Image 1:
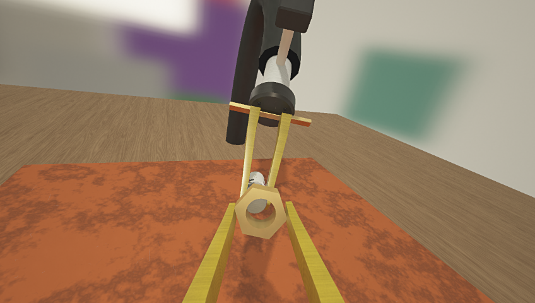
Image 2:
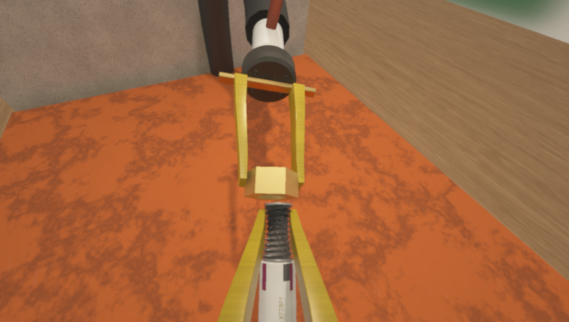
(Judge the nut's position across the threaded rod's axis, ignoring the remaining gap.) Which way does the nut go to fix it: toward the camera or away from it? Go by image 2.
Toward the camera, 2 mm.
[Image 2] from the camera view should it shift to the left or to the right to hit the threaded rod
to the right
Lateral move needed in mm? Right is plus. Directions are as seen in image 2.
6 mm
